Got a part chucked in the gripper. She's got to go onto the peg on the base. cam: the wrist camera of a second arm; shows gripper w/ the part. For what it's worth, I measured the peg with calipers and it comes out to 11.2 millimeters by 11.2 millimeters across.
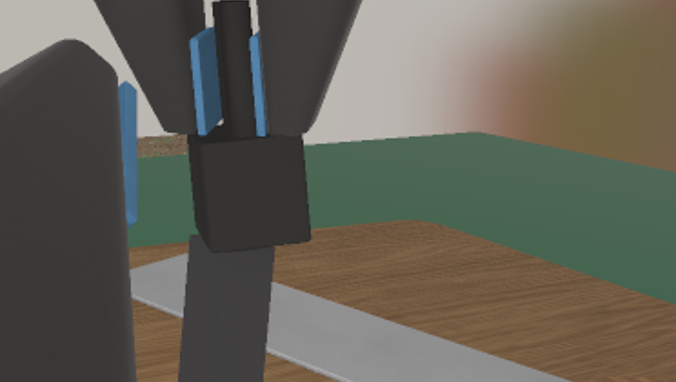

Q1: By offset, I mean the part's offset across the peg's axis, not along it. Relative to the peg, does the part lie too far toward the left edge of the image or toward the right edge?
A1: It lies too far toward the right edge.
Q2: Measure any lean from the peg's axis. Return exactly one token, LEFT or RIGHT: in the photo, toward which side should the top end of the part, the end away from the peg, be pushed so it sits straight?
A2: RIGHT
